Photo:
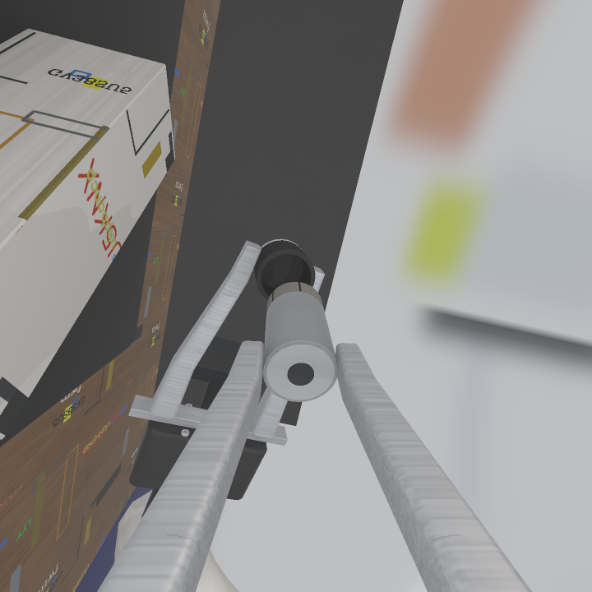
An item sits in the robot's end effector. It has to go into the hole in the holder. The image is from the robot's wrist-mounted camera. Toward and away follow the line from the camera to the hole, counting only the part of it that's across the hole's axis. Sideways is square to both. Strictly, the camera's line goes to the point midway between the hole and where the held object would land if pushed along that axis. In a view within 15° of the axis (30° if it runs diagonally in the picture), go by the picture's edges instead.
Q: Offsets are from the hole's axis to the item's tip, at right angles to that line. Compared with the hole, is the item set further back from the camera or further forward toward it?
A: Further back
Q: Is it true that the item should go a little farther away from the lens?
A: No
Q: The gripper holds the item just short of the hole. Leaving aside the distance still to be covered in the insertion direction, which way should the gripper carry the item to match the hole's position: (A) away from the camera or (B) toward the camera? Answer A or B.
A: B
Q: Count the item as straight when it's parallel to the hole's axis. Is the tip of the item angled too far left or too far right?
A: Too far right
